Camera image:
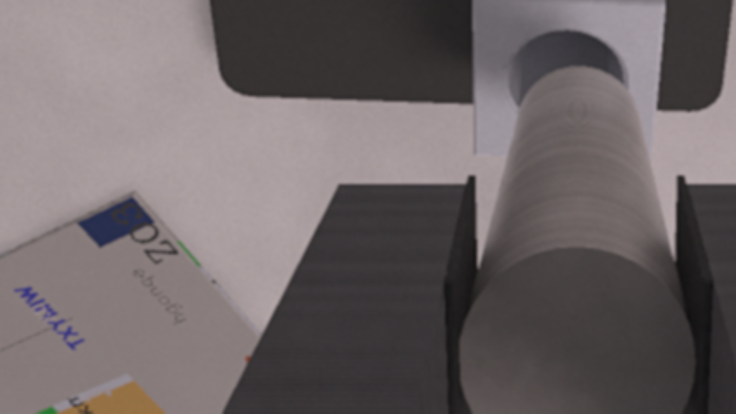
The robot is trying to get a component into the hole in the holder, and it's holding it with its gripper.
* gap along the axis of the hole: 13.5 mm
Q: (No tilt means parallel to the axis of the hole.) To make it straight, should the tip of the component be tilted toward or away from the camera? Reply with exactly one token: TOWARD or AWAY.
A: TOWARD
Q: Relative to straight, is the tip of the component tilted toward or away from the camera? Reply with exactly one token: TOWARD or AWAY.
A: AWAY
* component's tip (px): (578,127)
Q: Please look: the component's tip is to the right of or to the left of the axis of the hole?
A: right
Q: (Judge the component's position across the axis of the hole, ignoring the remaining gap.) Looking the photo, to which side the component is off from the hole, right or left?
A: Right
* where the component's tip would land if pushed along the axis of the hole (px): (578,78)
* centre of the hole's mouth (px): (565,83)
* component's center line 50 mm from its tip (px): (577,284)
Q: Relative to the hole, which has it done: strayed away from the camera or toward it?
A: toward
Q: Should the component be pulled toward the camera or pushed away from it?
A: pushed
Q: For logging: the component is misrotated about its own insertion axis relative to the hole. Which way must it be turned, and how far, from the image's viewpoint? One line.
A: clockwise 2.1 degrees
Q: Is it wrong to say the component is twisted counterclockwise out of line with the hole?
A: No
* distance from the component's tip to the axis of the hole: 2.1 mm
